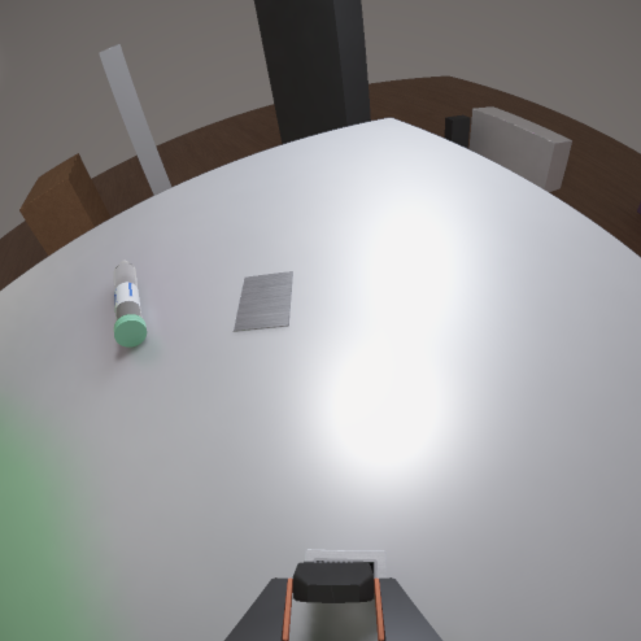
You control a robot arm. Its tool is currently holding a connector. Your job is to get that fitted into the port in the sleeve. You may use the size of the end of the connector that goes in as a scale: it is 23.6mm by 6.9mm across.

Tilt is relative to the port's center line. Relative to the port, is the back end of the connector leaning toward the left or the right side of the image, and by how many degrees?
Toward the right side, 6 degrees
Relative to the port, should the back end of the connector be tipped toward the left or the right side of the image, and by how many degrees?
Toward the left side, 6 degrees
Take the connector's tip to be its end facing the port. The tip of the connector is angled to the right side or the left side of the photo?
It is angled to the left side.
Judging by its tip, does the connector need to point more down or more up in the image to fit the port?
down
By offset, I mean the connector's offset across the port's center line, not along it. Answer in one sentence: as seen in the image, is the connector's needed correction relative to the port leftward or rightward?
Its needed correction is rightward.
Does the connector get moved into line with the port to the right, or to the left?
right
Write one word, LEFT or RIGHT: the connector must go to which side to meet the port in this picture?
RIGHT
